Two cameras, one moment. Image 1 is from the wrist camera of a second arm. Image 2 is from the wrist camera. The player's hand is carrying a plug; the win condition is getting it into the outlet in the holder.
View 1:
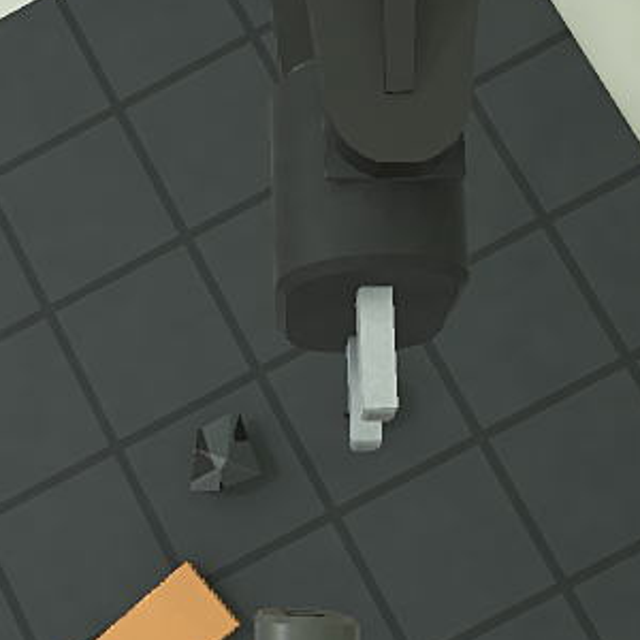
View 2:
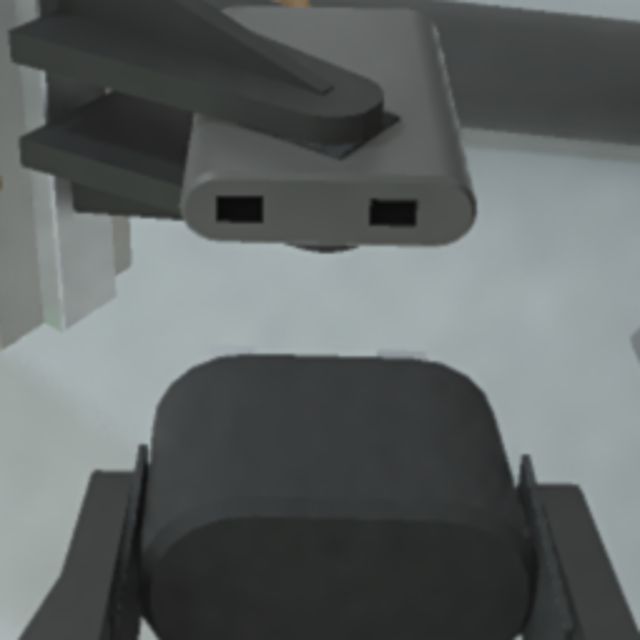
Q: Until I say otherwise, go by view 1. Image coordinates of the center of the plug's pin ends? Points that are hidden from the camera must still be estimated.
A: (372, 433)

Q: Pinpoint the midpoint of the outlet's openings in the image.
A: (301, 612)

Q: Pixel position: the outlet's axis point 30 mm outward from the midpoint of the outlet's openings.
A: (306, 381)

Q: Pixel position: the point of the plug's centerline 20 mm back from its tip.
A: (365, 286)

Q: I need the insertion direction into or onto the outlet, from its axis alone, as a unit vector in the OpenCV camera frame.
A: [-0.03, 0.99, -0.12]

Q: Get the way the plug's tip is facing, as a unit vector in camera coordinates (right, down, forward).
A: [0.02, 0.99, -0.17]

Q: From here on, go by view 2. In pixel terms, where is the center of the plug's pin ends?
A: (316, 358)

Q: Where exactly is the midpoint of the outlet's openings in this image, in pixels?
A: (316, 211)

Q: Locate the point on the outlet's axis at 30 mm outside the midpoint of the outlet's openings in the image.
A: (318, 335)

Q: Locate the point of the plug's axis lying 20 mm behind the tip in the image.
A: (325, 454)

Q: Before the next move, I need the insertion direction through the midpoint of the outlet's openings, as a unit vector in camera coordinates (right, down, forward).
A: [0.04, -0.51, 0.86]

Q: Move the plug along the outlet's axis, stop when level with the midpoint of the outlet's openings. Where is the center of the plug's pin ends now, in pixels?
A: (314, 262)

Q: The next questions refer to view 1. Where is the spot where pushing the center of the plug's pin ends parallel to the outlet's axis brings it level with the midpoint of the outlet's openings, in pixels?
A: (369, 614)

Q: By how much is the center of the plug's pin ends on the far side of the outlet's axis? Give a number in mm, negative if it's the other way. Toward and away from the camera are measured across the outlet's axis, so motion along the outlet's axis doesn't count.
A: 0.7

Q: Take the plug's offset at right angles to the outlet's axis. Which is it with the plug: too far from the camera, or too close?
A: Too far from the camera, 0.7 mm.

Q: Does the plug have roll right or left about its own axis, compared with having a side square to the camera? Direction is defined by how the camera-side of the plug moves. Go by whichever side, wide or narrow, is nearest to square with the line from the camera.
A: Right

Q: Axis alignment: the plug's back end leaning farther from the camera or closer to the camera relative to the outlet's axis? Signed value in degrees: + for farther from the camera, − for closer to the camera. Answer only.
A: 2

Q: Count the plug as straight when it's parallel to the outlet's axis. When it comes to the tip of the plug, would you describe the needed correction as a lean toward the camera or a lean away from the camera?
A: Away

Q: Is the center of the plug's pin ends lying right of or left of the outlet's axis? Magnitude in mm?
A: 8.7 mm right

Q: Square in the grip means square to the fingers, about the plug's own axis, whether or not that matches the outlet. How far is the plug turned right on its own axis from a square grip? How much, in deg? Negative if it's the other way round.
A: -2

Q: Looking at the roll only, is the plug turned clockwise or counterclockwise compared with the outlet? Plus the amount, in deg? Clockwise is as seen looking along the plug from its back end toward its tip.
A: 2° clockwise

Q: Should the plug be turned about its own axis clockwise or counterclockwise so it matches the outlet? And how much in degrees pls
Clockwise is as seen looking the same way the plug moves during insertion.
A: 2° counterclockwise

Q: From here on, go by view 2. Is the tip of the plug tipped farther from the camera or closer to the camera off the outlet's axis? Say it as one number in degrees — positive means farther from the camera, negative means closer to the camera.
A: 3

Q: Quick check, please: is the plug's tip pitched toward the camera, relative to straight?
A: No

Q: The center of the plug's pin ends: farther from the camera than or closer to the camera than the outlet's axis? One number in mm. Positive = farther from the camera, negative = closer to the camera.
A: 8.7

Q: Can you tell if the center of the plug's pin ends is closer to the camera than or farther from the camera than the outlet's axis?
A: Farther
